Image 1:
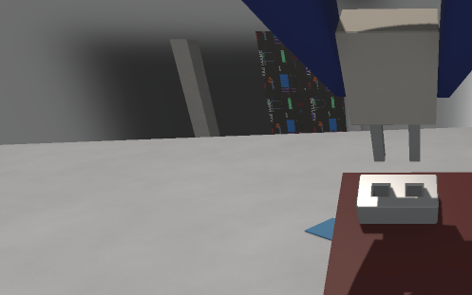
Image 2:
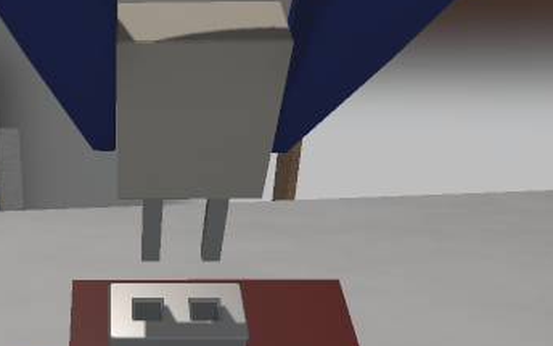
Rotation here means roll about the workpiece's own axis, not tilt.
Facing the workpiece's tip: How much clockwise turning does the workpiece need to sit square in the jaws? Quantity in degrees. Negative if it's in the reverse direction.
0
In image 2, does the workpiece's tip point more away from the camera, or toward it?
Away
